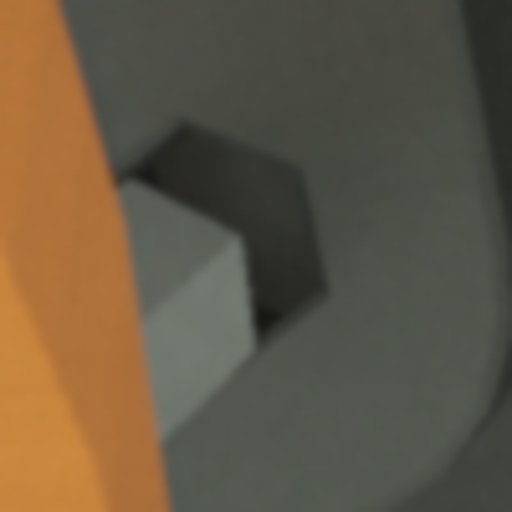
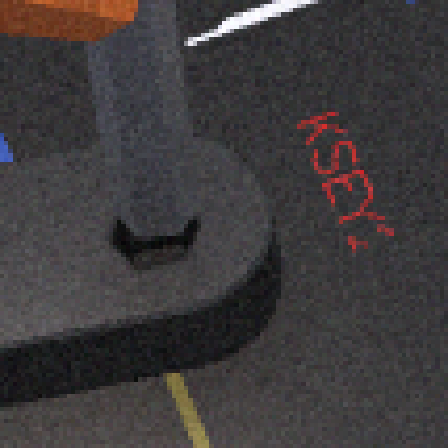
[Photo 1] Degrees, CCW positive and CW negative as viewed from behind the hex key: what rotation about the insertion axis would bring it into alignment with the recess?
6°
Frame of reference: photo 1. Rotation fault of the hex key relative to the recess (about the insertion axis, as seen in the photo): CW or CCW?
CW
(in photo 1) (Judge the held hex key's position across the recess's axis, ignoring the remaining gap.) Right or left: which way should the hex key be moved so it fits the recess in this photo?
right
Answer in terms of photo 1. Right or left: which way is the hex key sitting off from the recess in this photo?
left
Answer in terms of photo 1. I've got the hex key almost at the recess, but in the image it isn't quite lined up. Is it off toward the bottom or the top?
bottom
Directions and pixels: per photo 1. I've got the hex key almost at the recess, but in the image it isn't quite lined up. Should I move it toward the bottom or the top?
top
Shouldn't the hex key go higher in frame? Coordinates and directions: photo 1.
Yes
